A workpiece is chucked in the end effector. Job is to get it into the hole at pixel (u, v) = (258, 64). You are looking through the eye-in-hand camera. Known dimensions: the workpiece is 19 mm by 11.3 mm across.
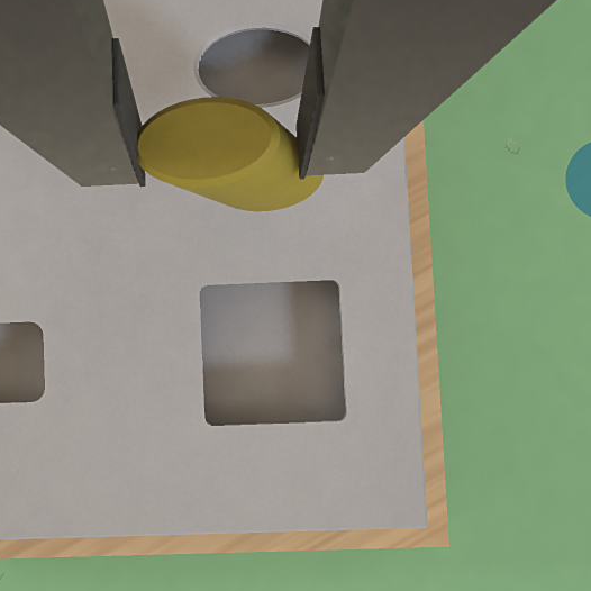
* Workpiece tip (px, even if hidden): (265, 176)
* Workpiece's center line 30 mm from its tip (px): (219, 150)
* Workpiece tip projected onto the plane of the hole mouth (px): (261, 191)
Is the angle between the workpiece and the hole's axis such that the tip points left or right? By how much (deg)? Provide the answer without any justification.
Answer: Right, 14°
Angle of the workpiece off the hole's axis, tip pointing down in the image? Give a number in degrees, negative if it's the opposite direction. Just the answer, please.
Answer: -1
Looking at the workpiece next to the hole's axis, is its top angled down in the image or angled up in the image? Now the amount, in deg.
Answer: Down, 1°
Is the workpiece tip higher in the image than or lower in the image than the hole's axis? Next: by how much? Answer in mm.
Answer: Lower, 22.9 mm
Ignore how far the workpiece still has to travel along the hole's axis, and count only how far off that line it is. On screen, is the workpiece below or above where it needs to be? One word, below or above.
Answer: below
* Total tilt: 14°
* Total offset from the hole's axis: 22.9 mm
